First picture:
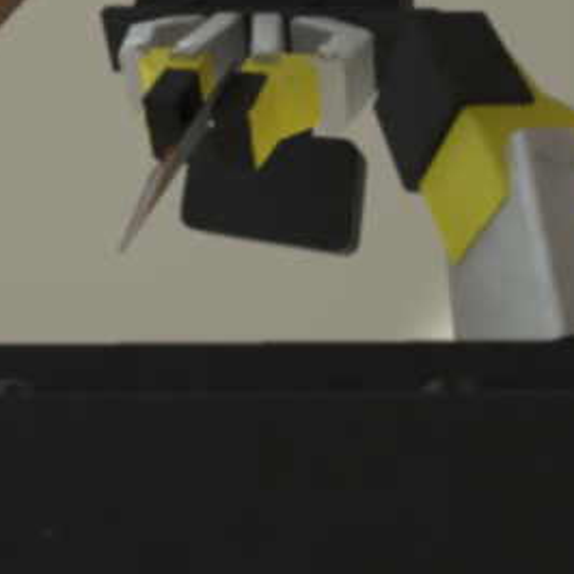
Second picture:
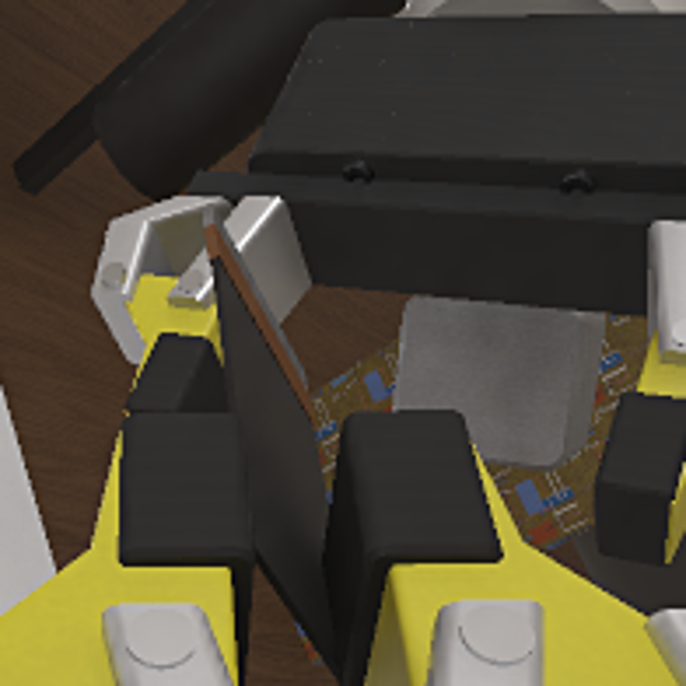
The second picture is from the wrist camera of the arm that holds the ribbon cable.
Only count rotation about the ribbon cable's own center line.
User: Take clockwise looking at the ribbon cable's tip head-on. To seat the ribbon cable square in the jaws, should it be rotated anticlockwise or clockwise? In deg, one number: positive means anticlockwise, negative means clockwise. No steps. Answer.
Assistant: 27.2
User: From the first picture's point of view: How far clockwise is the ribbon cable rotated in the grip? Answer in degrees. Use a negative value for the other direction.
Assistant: 27.2
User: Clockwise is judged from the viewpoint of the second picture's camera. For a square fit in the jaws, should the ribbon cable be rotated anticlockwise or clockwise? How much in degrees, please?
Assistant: 27.2 deg clockwise
